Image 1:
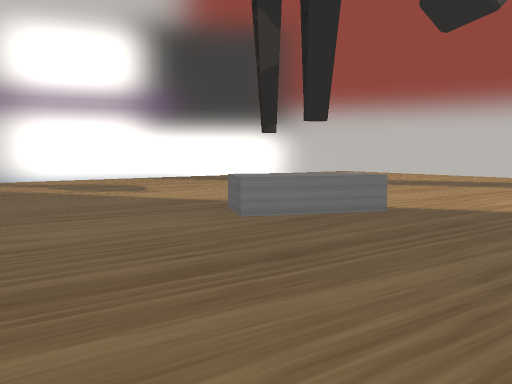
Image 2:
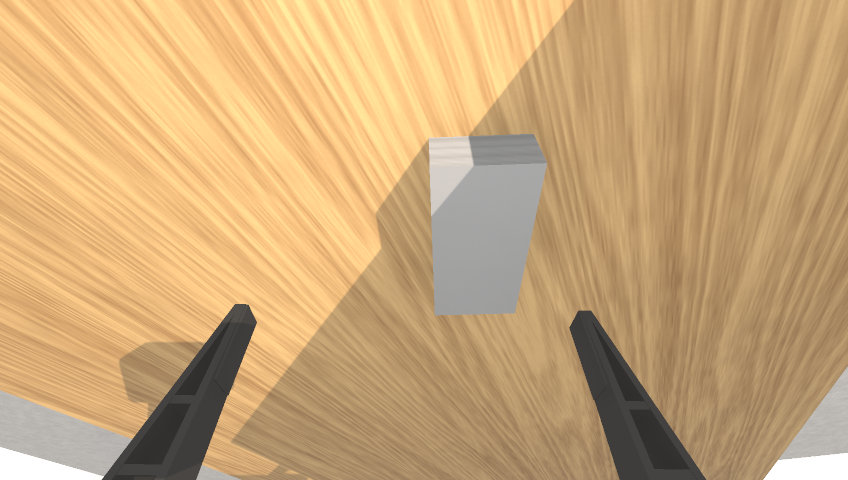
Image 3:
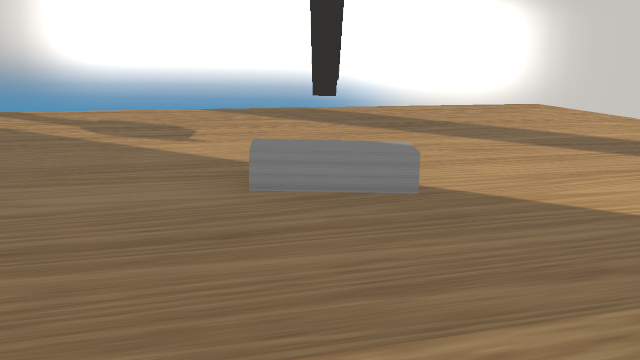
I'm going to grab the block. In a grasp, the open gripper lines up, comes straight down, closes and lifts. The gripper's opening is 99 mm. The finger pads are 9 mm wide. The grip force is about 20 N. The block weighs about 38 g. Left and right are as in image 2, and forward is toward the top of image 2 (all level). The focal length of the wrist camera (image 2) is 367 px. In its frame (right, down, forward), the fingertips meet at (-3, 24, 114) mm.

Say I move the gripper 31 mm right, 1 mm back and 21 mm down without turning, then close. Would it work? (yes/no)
no

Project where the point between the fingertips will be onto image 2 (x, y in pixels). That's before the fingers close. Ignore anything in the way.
(503, 268)
